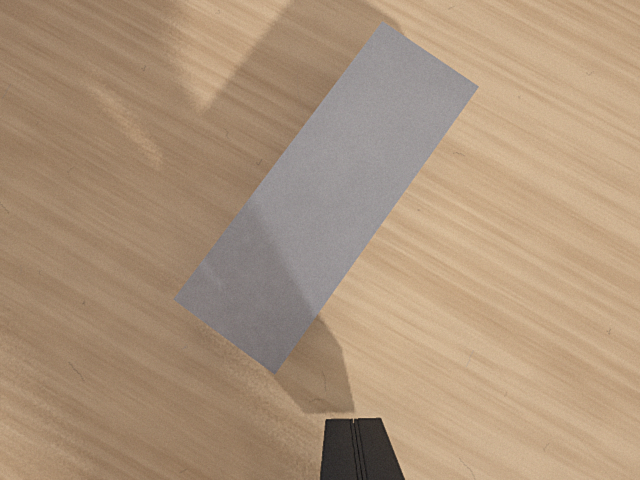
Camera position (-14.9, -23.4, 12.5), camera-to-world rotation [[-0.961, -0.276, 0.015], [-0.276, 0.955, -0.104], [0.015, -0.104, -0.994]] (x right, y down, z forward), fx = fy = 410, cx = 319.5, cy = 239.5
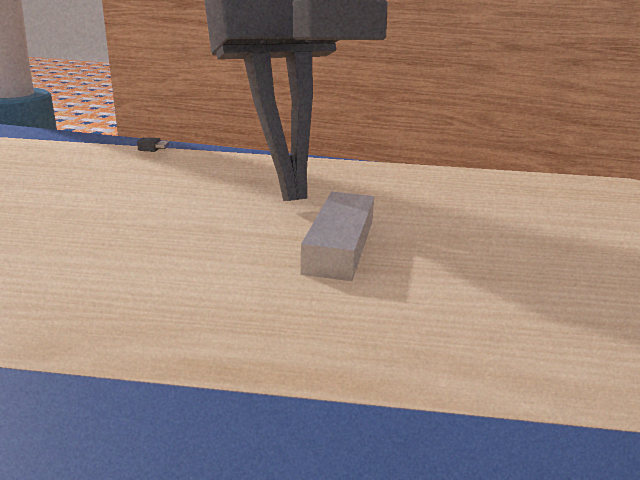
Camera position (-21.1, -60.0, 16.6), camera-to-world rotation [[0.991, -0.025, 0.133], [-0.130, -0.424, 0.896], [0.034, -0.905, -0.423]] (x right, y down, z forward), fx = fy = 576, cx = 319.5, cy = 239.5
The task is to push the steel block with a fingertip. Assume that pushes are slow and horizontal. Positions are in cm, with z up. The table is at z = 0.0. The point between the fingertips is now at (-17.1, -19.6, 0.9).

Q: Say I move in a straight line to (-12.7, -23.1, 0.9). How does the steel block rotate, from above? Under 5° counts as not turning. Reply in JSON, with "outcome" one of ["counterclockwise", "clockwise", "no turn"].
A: {"outcome": "clockwise"}
